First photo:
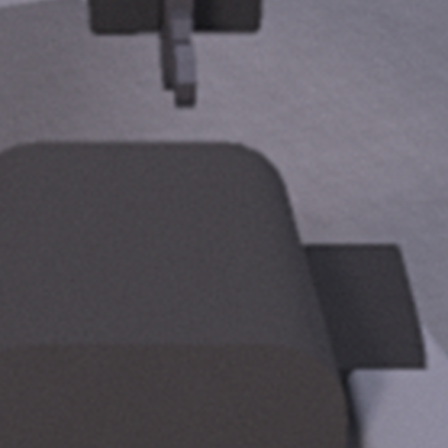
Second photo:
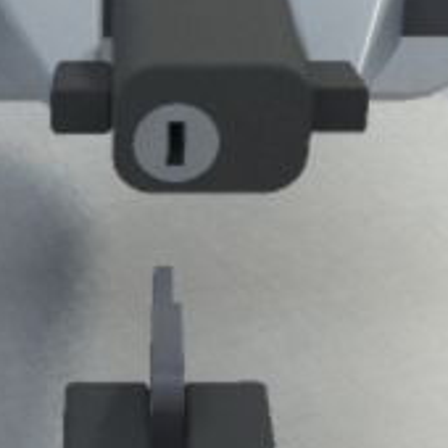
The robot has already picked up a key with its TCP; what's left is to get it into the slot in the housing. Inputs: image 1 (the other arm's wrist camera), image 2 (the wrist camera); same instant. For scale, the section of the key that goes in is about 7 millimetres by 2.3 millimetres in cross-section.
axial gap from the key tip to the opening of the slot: 40.3 mm
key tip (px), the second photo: (162, 274)
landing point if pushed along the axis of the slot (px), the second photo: (155, 134)
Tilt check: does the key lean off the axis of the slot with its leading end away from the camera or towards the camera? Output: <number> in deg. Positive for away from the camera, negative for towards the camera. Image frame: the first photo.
1
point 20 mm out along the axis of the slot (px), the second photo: (180, 207)
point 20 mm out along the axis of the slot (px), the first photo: (169, 175)
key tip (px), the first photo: (187, 90)
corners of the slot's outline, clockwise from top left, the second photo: (167, 121), (186, 121), (184, 165), (166, 165)
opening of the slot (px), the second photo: (176, 143)
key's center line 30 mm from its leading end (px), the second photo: (166, 411)
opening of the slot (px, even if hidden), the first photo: (181, 261)
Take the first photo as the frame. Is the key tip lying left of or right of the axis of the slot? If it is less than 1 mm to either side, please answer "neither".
right
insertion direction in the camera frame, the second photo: [0.01, -0.60, 0.80]
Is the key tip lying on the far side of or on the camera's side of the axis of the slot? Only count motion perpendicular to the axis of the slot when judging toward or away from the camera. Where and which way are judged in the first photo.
camera's side
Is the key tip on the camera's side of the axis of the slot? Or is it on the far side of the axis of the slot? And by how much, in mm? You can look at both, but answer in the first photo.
camera's side, 0.9 mm
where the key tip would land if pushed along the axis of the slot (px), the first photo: (215, 247)
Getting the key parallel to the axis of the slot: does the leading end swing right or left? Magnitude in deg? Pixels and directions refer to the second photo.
left, 1°
